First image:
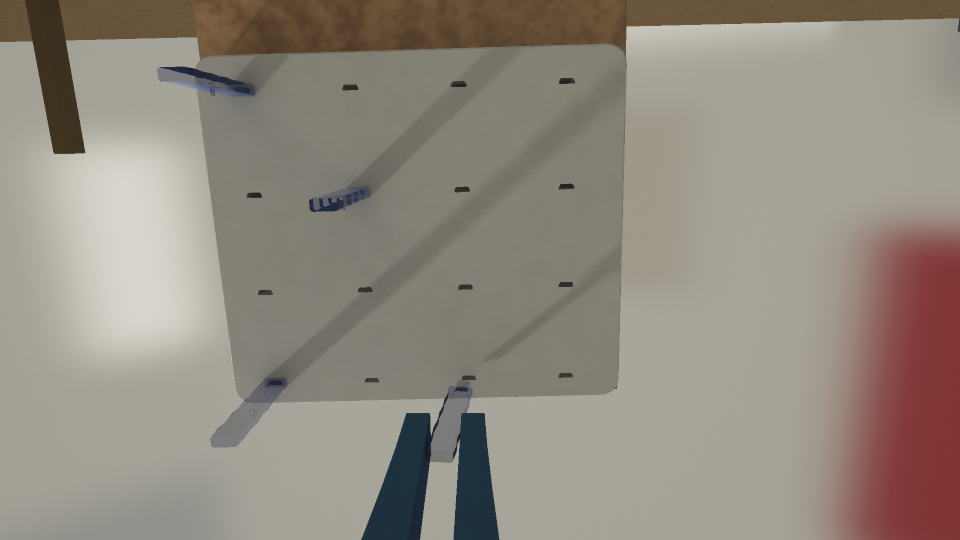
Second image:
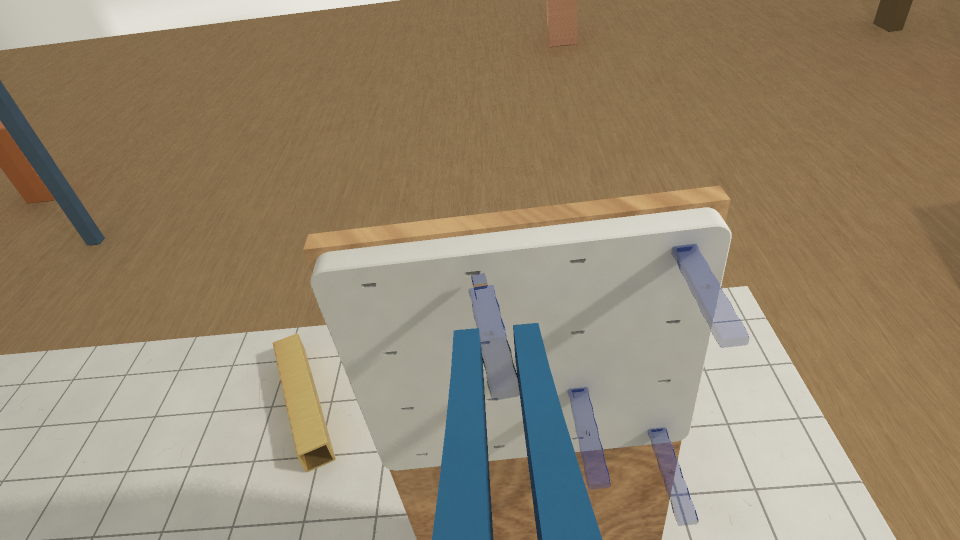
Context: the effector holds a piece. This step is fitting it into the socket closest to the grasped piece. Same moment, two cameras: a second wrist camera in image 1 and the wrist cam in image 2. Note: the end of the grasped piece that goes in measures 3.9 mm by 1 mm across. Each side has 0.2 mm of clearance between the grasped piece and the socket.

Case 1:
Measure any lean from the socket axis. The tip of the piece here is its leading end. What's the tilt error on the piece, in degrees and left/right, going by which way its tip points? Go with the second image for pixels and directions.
6.0° left
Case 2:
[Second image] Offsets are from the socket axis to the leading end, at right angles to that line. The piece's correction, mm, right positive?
-1.4 mm
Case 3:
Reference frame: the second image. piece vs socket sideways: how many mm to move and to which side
1.4 mm, left
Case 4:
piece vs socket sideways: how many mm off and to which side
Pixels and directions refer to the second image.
1.4 mm, right
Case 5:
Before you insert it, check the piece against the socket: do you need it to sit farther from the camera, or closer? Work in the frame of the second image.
Farther
